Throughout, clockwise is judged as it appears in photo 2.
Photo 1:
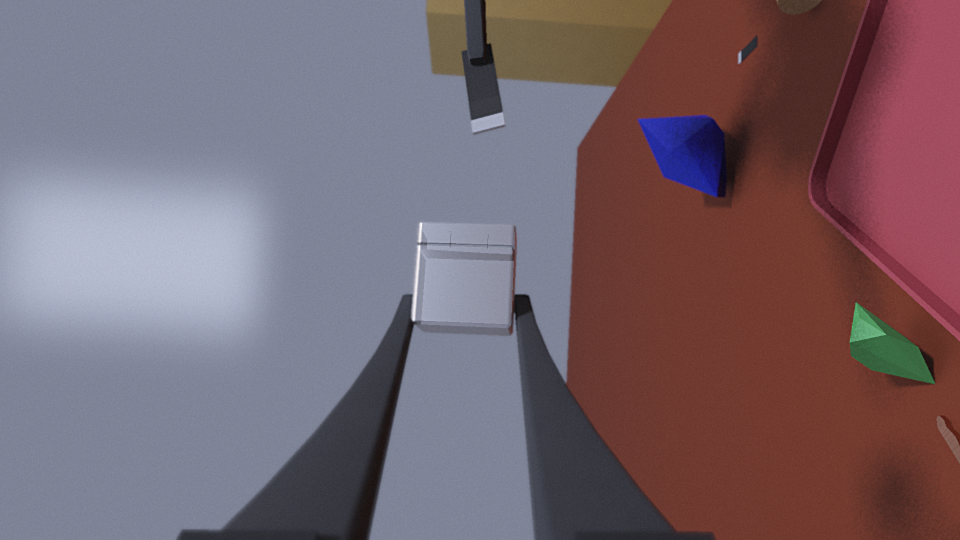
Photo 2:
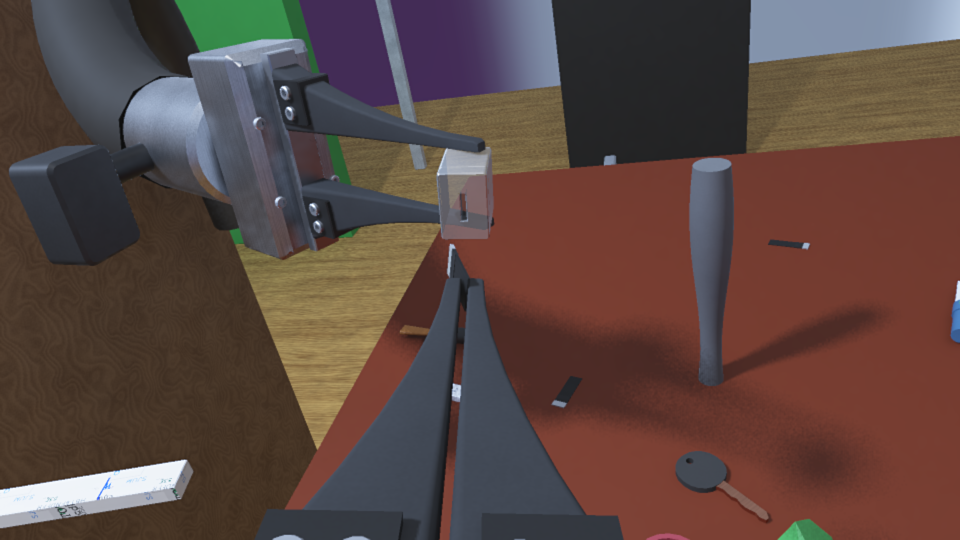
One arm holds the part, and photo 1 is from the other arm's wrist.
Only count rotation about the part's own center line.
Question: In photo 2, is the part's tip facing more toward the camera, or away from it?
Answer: Away

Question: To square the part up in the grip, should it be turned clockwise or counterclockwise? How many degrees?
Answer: 5° counterclockwise

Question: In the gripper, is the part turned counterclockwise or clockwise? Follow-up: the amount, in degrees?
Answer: 5° clockwise
